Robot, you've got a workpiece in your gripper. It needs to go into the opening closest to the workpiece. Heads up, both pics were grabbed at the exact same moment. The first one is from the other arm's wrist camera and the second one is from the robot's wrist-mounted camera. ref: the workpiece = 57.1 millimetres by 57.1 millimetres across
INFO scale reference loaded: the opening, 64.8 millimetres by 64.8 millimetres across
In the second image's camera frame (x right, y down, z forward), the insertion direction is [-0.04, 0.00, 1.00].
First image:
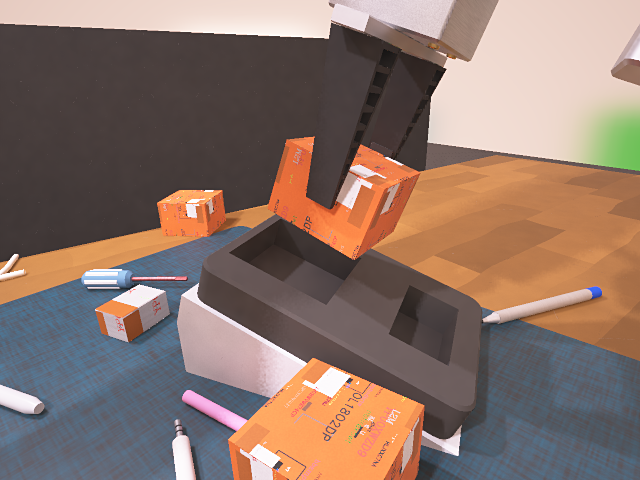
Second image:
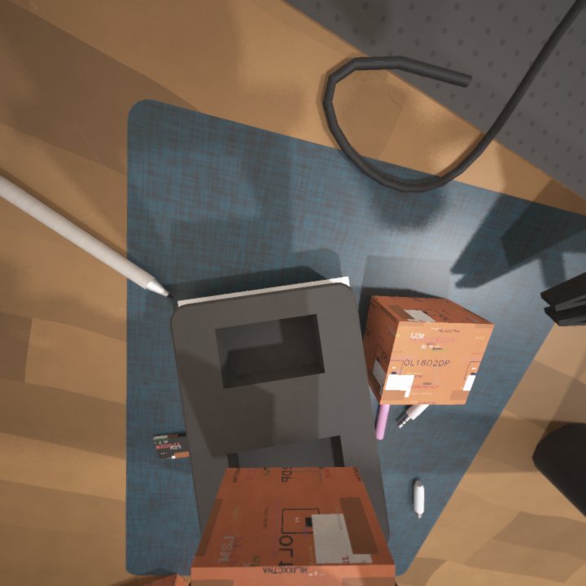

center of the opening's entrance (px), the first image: [300, 255]
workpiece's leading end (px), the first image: [334, 220]
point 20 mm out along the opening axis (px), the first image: [309, 229]
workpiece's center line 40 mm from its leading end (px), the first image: [358, 157]
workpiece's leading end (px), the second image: [292, 532]
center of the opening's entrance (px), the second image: [292, 501]
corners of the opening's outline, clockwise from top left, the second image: [226, 454], [340, 435], [356, 547], [243, 567]
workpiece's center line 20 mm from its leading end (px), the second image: [292, 585]
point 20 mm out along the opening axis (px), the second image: [293, 534]
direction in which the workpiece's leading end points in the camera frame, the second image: [-0.01, 0.00, 1.00]
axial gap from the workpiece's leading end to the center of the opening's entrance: 33 mm
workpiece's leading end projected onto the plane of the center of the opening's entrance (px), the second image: [290, 478]
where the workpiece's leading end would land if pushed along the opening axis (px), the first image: [317, 265]

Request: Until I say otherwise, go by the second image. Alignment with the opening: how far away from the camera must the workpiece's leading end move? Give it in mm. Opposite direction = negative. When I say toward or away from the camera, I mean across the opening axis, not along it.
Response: +13

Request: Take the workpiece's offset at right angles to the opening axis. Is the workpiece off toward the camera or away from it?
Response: toward

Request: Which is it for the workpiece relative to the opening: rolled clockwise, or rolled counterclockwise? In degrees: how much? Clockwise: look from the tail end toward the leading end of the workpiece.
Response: clockwise, 8°

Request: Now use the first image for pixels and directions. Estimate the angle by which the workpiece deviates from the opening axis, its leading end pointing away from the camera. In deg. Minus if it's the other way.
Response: -1
